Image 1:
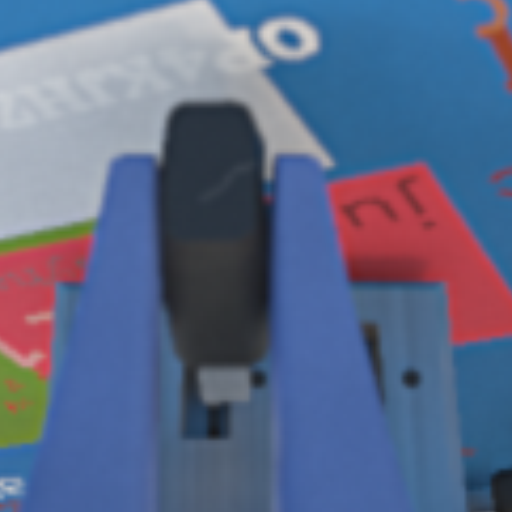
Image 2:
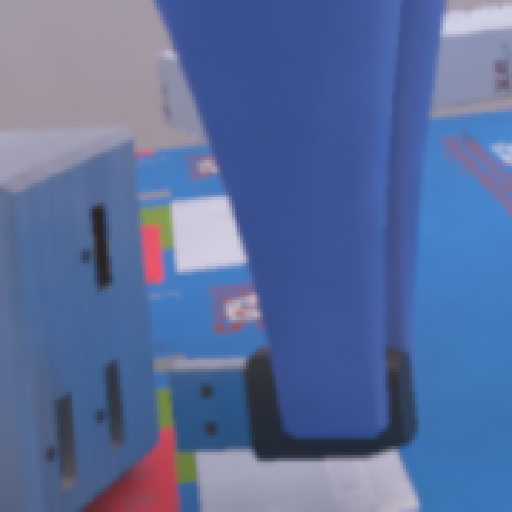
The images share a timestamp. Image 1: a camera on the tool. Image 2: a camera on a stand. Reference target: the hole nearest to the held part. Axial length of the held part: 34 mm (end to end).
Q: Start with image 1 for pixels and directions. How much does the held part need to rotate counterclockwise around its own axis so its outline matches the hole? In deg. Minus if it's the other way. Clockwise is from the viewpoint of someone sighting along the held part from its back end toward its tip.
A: 0
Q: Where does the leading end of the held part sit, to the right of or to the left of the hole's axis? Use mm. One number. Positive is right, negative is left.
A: 2.1
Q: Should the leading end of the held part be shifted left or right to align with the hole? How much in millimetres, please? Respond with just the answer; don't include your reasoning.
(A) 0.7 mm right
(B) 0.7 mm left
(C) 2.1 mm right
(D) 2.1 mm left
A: D
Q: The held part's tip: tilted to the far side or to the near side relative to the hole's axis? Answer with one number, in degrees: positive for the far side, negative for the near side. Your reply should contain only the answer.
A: 1
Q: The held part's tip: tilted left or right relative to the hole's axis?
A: Right
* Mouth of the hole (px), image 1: (205, 379)
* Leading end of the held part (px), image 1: (226, 341)
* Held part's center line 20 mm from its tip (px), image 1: (217, 250)
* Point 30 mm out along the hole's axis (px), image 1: (203, 245)
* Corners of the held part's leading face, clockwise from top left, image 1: (202, 283), (249, 282), (250, 402), (202, 403)
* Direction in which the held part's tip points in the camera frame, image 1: [0.04, 0.52, 0.86]
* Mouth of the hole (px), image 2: (114, 404)
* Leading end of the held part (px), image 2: (176, 406)
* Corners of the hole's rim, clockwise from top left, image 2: (103, 367), (118, 357), (125, 441), (111, 453)
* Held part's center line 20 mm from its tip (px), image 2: (310, 401)
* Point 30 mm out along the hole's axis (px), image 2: (309, 404)
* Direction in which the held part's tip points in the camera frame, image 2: [-0.97, 0.10, 0.22]
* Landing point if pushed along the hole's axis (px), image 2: (108, 406)
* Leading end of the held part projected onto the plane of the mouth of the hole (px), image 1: (225, 383)
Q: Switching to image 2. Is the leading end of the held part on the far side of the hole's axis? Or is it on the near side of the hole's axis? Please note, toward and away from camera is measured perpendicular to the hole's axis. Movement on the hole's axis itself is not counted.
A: Near side
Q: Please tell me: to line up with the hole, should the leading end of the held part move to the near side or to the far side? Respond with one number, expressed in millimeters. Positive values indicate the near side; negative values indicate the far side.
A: -2.1
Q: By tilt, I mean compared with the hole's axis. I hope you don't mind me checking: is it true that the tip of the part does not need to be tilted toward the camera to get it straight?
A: Yes
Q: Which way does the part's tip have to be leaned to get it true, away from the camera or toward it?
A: Away
